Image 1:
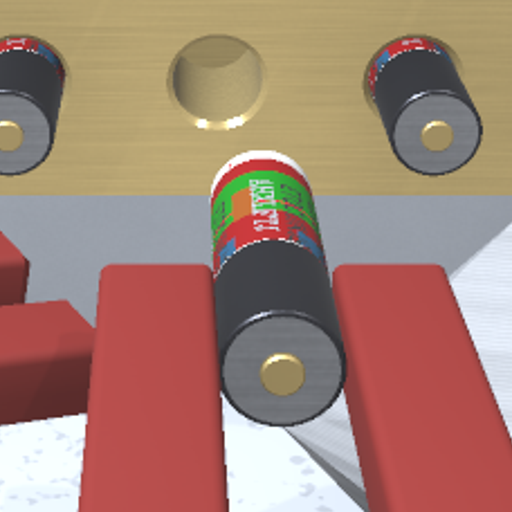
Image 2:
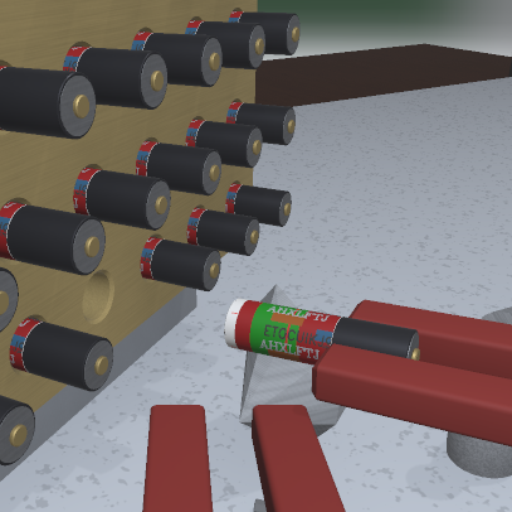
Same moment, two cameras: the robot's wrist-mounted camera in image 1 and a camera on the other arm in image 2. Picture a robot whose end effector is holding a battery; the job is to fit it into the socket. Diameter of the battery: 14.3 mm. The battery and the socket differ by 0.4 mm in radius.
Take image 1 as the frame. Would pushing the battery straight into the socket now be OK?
Not yet. Tilt the battery's back end 3° to the far side, pivoting on its tip. Move the battery 4.6 mm left and 1.4 mm to the near side. Then slide it straight in.
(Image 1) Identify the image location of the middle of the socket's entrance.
[217, 82]
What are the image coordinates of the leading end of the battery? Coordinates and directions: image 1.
[261, 196]
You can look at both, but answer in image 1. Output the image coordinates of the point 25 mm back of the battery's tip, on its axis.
[270, 273]
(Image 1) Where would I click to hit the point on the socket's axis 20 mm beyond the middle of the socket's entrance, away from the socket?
[221, 128]
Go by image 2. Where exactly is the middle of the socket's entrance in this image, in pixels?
[98, 297]
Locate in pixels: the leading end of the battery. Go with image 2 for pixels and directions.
[234, 322]
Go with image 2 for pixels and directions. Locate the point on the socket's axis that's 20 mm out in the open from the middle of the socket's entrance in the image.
[155, 310]
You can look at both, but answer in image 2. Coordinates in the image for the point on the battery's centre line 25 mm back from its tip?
[318, 339]
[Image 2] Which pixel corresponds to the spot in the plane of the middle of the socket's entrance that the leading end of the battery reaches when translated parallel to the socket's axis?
[107, 293]
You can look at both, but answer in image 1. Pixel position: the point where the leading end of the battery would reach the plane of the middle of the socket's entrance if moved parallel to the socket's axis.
[245, 87]
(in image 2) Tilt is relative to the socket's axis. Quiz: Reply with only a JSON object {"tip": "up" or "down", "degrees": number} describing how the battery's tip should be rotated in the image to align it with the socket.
{"tip": "up", "degrees": 2}
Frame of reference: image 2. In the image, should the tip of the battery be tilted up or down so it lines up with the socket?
up
